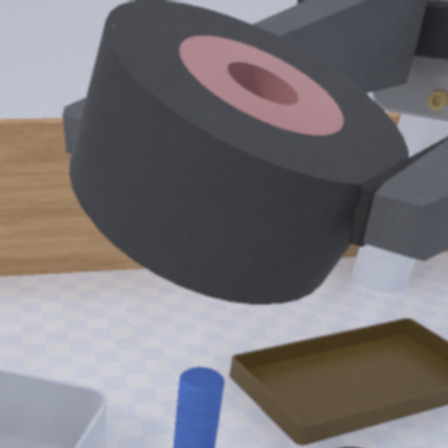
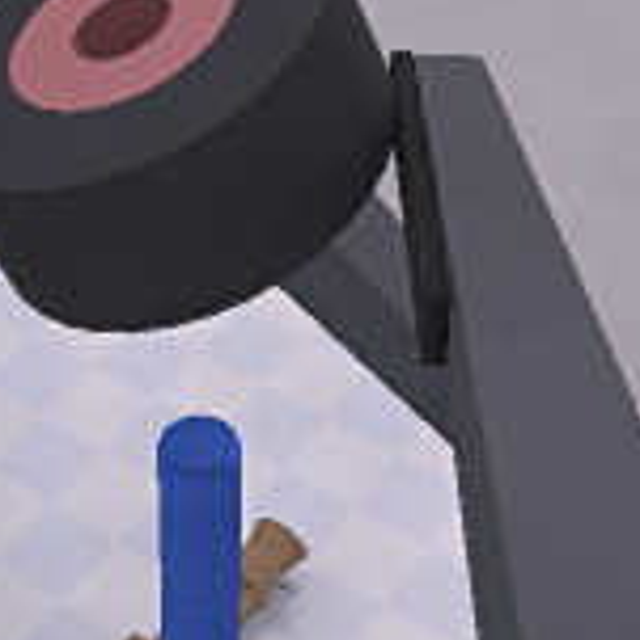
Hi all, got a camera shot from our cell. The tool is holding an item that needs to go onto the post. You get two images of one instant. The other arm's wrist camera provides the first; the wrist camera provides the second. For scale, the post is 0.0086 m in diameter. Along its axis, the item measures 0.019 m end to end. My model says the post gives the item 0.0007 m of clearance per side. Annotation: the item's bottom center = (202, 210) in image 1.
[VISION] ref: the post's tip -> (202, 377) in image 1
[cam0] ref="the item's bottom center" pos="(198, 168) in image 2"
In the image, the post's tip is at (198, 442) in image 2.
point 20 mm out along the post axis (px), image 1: (214, 277)
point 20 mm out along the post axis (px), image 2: (197, 294)
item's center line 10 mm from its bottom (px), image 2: (158, 93)
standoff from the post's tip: 31.9 mm
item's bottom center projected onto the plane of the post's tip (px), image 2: (201, 408)
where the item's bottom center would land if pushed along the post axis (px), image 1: (185, 386)

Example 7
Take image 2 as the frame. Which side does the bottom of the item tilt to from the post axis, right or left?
right

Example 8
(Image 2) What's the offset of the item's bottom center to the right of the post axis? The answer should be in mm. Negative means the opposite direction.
0.3

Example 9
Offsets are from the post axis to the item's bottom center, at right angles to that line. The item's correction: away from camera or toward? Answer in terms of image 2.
Toward the camera.
